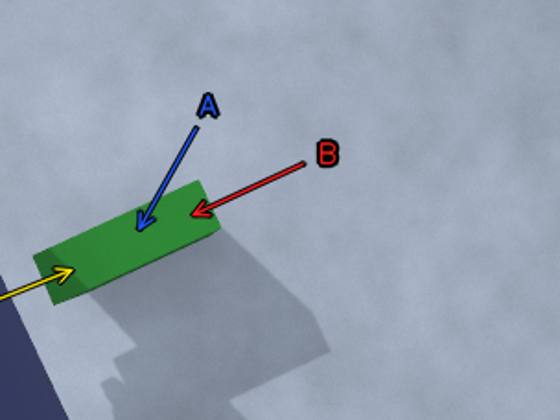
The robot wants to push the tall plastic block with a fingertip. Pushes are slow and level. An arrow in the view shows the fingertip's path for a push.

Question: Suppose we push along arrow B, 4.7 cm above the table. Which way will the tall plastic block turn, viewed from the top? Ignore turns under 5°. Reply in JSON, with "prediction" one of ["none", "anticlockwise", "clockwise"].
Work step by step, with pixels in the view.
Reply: The push goes from (303, 163) to (193, 214).
In the view, it goes mostly left.
The center of mass is at (135, 244).
The push's line passes through the center of mass.
Pushing left, through the center of mass, slides it with almost no turn.
Answer: {"prediction": "none"}
